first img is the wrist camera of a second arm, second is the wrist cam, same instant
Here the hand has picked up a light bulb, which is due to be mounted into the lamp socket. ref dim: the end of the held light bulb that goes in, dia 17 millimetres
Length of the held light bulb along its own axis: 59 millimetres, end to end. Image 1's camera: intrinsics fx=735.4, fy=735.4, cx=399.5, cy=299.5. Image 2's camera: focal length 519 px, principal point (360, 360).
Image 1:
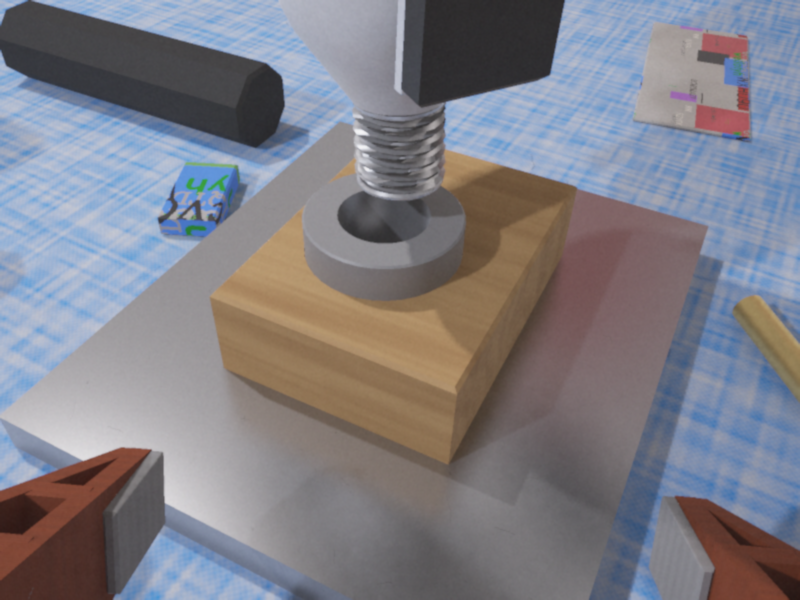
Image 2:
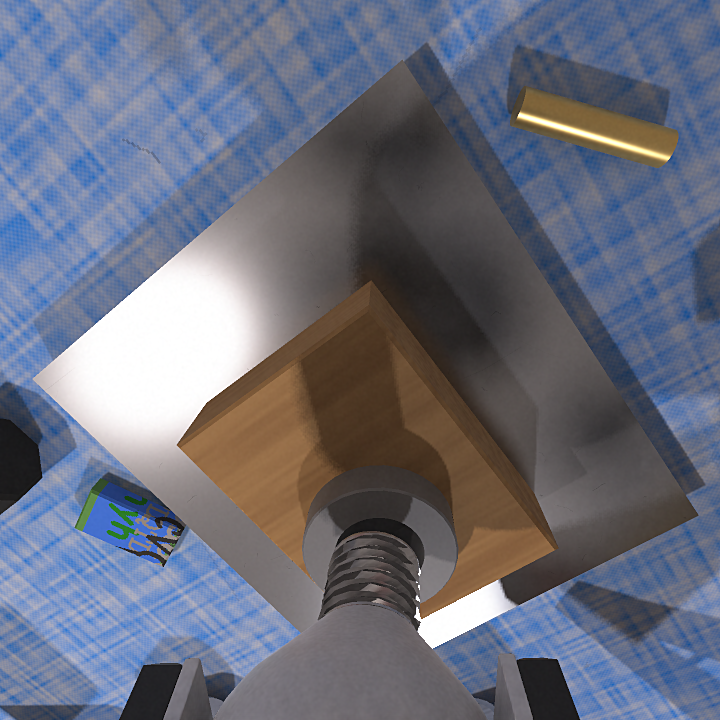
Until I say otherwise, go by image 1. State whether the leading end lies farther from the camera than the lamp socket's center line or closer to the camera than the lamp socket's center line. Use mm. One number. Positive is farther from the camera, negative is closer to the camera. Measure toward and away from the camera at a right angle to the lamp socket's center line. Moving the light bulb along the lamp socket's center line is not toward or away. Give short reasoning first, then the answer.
Image 1: leading end at (400, 178), lamp socket at (384, 214)
Image 2: leading end at (375, 564), lamp socket at (379, 554)
Let g be the gap along the axis, d the offset away from image 1's camera, and s the offset to the right in image 1
s ≈ 2.9 mm
In image 1 it looks 6.7 mm out along the axis: 0.81 g + 0.59 d - 0.01 s = 6.7
In image 2 it looks -0.8 mm across the axis (right is positive): -0.89 d + 0.45 s = -0.8
Solving: g = 6.6 mm, d = 2.4 mm
So: 2.4

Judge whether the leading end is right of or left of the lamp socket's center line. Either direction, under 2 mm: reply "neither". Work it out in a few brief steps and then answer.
Leading end at (400, 178), lamp socket at (384, 214)
Gap along the axis ≈ 6.6 mm
Pushed straight in, it lands at (399, 207)
Its miss has a component of 15.0 px right
Scale that way ≈ 5.17 px/mm
Offset = 15.0 / 5.17 = 2.9 mm
So: right
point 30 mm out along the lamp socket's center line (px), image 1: (386, 66)
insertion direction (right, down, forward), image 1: [-0.03, 0.73, 0.68]
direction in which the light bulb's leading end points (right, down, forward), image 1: [0.02, 0.77, 0.64]
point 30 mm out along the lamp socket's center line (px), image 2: (378, 700)
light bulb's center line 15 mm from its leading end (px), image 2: (368, 634)
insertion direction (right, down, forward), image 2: [0.04, -0.37, 0.93]
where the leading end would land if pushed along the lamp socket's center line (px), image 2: (375, 539)
